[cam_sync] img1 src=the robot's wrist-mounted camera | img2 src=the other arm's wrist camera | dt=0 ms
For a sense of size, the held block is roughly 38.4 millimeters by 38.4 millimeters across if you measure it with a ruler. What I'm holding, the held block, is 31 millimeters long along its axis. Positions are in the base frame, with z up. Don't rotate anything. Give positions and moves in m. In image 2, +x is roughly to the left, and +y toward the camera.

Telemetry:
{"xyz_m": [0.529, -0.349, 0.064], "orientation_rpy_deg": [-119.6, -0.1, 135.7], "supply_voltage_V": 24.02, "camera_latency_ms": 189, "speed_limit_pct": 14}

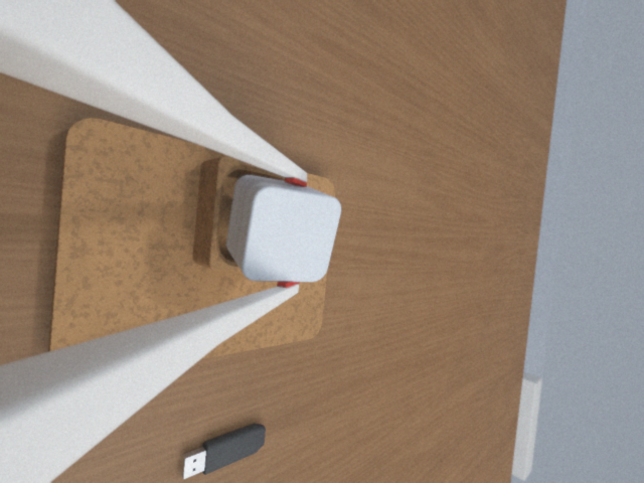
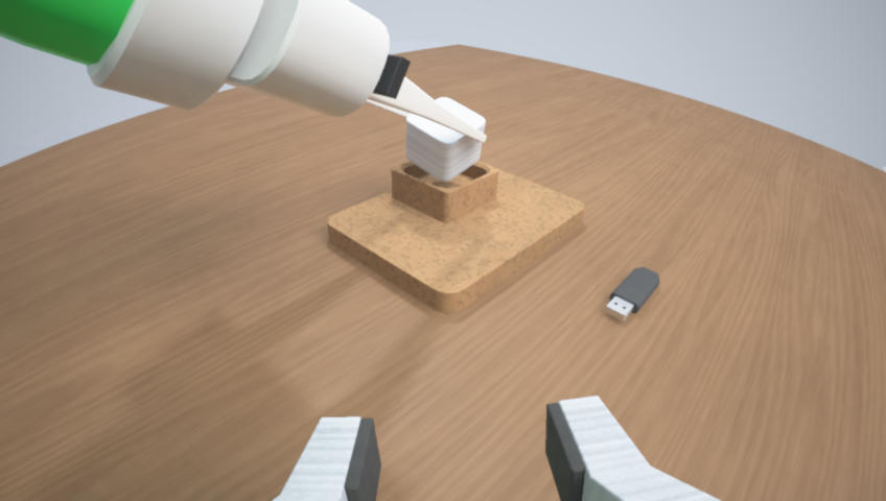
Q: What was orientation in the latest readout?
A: [-119.6, -0.1, 135.7]
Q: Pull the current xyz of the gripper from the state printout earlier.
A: [0.529, -0.349, 0.064]
